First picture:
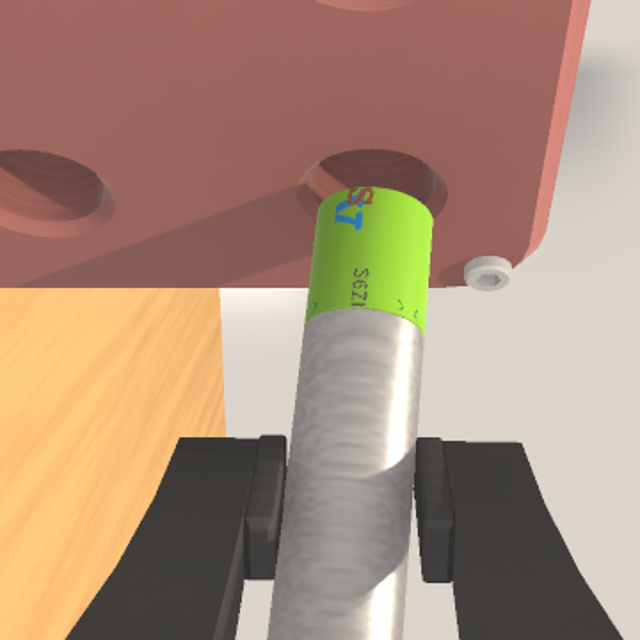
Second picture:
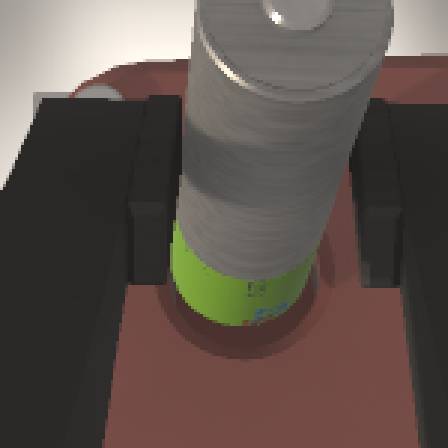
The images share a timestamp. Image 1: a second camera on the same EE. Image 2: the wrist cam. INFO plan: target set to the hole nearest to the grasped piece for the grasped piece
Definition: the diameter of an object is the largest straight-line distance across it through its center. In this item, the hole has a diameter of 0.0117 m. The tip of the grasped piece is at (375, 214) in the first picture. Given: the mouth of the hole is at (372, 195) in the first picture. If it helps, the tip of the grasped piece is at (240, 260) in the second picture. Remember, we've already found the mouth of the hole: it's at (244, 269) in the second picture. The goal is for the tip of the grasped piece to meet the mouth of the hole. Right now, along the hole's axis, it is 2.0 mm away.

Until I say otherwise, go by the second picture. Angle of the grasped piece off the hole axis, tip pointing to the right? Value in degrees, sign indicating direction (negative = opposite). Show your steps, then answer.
Tip at (240, 260)
30 mm back along its center line: (273, 109)
If it were straight, that would be at (235, 137)
The difference has a component of 37.7 px to the right
At about 16.79 px/mm, that's 37.7 / 16.79 = 2.2 mm
Its tail end leans asin(2.2 / 30) = 4° that way, so its tip points to the left
Final answer: -4
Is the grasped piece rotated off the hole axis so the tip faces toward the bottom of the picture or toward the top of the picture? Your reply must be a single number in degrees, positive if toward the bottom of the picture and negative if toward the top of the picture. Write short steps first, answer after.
Tip at (240, 260)
30 mm back along its center line: (273, 109)
If it were straight, that would be at (235, 137)
The difference has a component of 29.2 px toward the top of the picture
At about 15.87 px/mm, that's 29.2 / 15.87 = 1.8 mm
Its tail end leans asin(1.8 / 30) = 3° that way, so its tip points toward the bottom of the picture
Final answer: +3
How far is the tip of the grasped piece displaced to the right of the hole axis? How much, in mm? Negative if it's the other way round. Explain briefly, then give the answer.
Tip at (240, 260), hole at (244, 269)
Gap along the axis ≈ 2.0 mm
Pushed straight in, it lands at (240, 266)
Its miss has a component of 4.1 px to the left
Scale that way ≈ 12.96 px/mm
Offset = 4.1 / 12.96 = 0.3 mm
Final answer: -0.3
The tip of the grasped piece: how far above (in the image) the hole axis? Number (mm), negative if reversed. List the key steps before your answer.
Tip at (240, 260), hole at (244, 269)
Gap along the axis ≈ 2.0 mm
Pushed straight in, it lands at (240, 266)
Its miss has a component of 3.2 px toward the top of the picture
Scale that way ≈ 12.73 px/mm
Offset = 3.2 / 12.73 = 0.3 mm
Final answer: +0.3
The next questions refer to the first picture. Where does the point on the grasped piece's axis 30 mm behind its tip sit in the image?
(344, 534)
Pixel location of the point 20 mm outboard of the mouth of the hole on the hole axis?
(370, 391)
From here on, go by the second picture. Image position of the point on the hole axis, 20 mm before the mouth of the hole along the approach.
(242, 197)
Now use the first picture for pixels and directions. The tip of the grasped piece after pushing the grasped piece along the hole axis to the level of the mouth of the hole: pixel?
(375, 196)
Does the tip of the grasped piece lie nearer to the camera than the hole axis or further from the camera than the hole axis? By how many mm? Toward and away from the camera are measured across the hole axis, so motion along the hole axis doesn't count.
Further, 0.3 mm
